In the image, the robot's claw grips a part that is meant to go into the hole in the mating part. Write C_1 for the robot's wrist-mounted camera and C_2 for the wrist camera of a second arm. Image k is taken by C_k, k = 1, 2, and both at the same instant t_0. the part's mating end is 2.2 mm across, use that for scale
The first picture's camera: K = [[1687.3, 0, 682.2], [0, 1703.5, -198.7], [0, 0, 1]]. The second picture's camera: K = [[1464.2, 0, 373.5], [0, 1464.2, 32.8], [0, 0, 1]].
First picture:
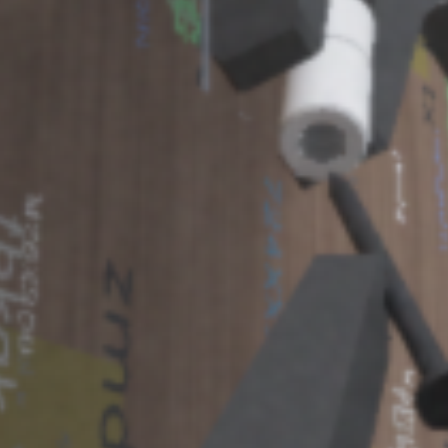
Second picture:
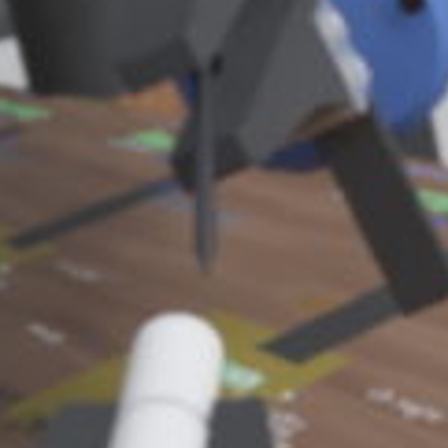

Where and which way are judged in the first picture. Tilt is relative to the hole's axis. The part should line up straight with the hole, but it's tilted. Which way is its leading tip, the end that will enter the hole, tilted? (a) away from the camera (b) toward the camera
a

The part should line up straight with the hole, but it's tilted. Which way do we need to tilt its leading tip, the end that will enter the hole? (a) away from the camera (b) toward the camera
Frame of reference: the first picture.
b

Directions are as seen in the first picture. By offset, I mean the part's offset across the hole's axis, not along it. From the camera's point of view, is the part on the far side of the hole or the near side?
The near side

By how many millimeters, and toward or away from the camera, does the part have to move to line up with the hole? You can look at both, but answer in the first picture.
3.0 mm away from the camera.

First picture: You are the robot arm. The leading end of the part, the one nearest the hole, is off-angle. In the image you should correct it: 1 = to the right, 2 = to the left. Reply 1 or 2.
1

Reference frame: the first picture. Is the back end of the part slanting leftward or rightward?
It slants rightward.

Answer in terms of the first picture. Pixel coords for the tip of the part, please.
(330, 172)

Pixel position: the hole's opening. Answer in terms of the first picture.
(322, 144)

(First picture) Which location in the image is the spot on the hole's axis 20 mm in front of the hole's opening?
(310, 275)

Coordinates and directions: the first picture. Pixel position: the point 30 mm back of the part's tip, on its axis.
(433, 368)

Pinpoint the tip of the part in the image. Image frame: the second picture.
(206, 274)

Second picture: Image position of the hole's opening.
(177, 350)

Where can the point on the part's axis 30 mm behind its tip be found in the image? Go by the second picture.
(202, 80)

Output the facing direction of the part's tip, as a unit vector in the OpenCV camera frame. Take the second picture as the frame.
[0.10, 0.62, -0.78]

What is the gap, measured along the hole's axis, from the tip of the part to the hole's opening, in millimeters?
9.4 mm

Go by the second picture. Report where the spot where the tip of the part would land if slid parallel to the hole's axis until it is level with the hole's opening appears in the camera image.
(197, 328)

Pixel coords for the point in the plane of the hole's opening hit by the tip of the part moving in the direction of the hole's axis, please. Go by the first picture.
(335, 116)
